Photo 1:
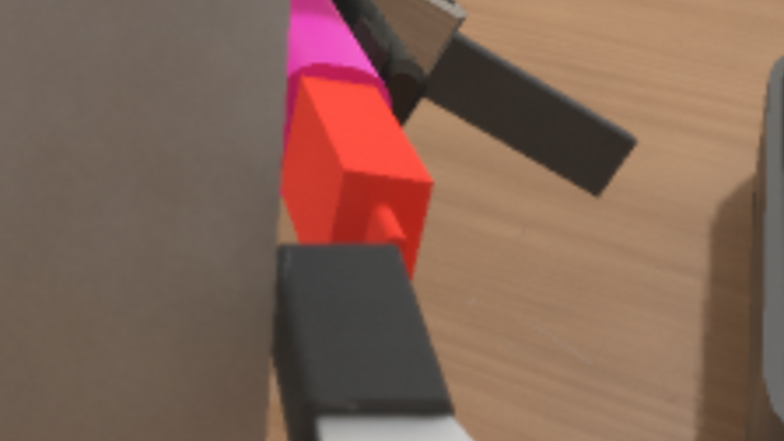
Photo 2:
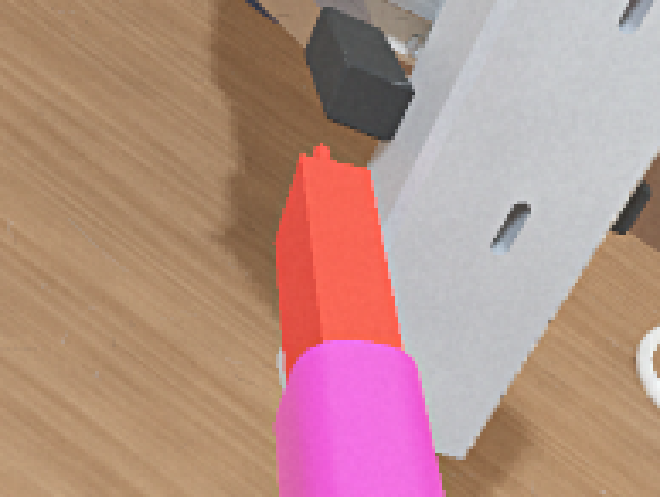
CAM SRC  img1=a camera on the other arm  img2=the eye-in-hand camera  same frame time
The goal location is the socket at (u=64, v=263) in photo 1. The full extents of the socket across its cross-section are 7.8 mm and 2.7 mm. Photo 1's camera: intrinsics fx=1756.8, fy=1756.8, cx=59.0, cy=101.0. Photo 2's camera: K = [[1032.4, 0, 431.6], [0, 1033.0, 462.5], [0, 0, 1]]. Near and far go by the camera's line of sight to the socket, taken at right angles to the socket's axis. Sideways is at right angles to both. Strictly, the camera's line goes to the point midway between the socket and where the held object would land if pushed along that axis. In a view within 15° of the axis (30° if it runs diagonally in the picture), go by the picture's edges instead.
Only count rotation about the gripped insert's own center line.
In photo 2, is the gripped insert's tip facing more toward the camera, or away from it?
away
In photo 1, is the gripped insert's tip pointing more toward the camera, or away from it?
toward
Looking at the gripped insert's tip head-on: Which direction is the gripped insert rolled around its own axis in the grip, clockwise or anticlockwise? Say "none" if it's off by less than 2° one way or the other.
anticlockwise
